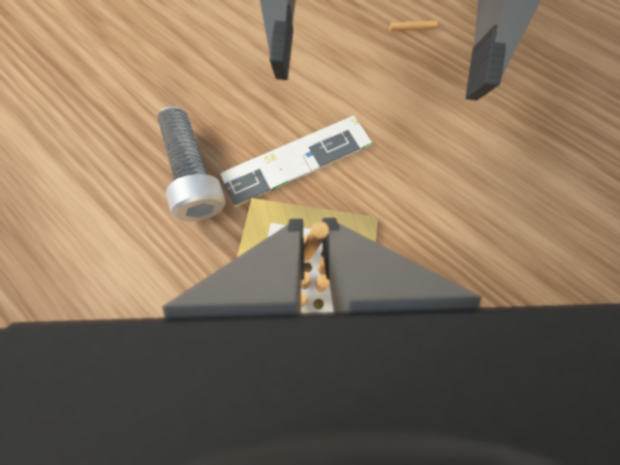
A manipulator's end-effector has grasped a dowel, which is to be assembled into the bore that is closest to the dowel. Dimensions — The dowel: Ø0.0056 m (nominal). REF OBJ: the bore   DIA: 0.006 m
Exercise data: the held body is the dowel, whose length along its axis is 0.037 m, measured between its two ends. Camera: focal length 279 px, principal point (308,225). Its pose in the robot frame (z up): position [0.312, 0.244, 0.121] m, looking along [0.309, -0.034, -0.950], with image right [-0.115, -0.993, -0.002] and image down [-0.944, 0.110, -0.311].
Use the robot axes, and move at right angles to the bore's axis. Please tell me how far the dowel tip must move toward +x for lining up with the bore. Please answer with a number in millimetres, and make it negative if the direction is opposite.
0

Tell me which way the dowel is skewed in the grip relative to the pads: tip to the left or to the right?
Left

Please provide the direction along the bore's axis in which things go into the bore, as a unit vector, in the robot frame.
[0.00, 0.00, -1.00]

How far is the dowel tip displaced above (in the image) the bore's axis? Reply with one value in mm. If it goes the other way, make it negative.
0

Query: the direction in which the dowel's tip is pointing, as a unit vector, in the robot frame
[0.01, 0.13, -0.99]
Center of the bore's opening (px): (307,267)
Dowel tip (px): (306,254)
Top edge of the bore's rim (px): (307,262)
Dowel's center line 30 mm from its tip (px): (316,235)
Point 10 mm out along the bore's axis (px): (307,264)
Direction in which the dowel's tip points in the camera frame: [-0.13, 0.32, 0.94]

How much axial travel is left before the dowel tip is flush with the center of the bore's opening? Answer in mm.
Hard to tell when looking along the axis: roughly 23 to 40 mm. A look from the side would help.
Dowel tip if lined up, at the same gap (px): (306,254)
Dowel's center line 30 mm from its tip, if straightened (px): (305,236)
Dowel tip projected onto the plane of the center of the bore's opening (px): (306,267)
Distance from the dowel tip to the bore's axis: 0 mm
